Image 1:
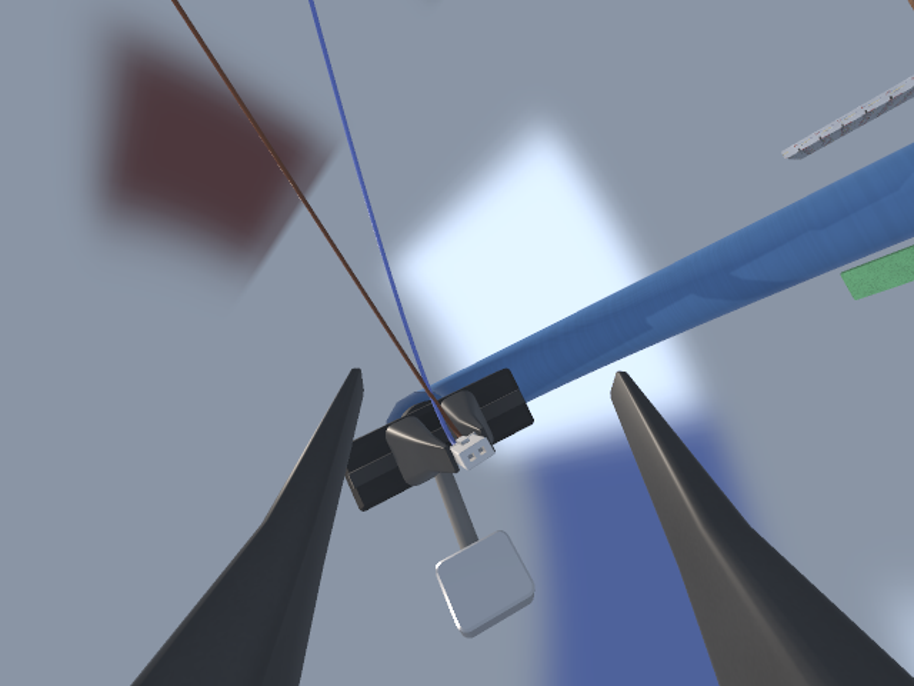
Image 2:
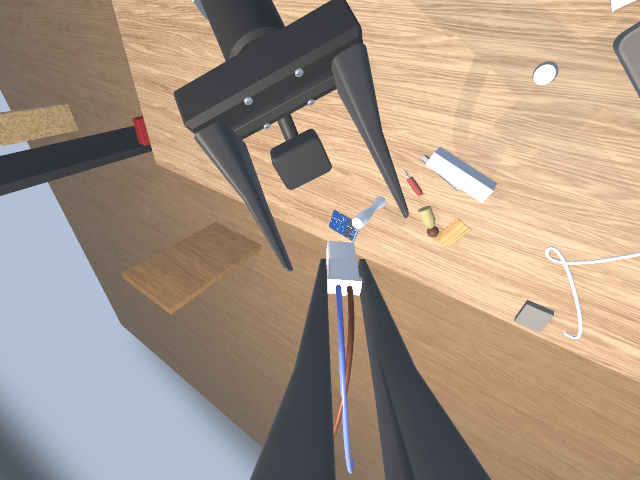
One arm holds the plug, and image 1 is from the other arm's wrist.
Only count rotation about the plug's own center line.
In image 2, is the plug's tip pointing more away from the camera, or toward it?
away
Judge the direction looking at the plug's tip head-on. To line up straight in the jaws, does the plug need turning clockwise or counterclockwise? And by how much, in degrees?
clockwise, 5°
